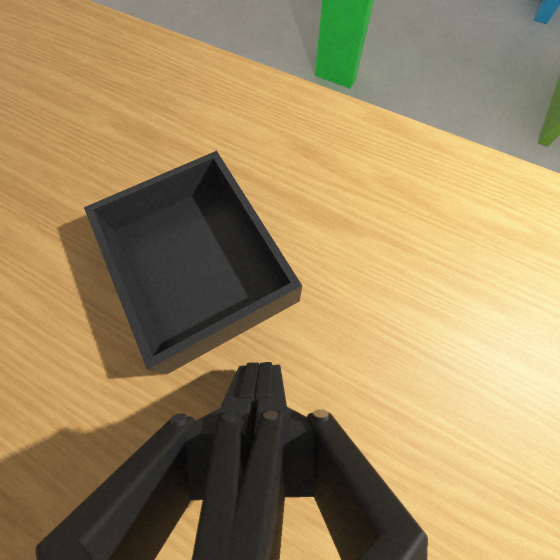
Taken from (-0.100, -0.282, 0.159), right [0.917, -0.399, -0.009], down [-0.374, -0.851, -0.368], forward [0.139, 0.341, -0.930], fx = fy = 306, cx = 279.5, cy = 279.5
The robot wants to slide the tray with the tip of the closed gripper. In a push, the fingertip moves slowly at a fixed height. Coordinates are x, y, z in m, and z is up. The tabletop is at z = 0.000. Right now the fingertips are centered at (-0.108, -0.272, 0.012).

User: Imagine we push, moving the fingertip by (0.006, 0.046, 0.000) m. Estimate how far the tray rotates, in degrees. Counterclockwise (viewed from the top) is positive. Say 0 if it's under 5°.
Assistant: 8
